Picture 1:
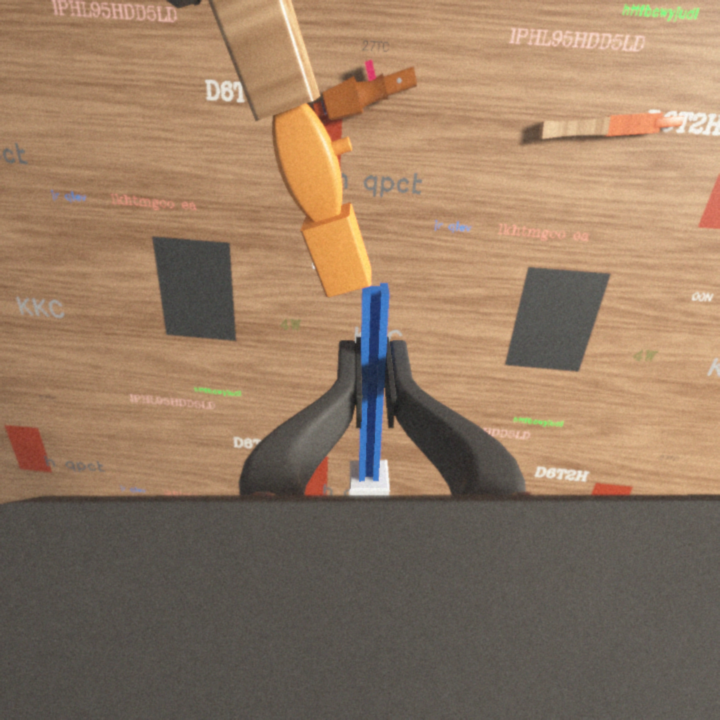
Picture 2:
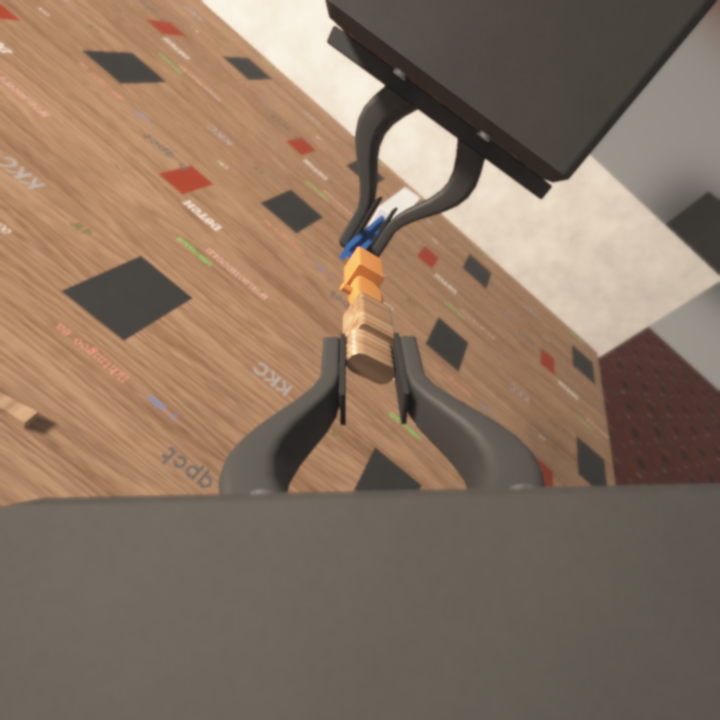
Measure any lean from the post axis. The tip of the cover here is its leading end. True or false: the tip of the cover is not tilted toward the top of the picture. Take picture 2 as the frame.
False
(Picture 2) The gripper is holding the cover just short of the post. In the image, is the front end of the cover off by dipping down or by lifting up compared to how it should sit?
up
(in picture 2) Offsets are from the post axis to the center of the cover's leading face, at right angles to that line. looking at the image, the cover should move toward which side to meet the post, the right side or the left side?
the left side
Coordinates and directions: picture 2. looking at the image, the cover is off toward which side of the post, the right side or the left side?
the right side
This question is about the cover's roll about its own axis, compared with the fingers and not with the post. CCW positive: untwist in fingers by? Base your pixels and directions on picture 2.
+32°
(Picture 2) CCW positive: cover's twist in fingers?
-32°
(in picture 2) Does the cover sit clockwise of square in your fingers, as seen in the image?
Yes
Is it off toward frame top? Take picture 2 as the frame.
No
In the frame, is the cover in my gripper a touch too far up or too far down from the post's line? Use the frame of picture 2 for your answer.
down
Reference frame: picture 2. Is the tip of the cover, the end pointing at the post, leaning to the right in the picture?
No
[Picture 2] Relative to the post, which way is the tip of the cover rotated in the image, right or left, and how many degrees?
Left, 16 degrees
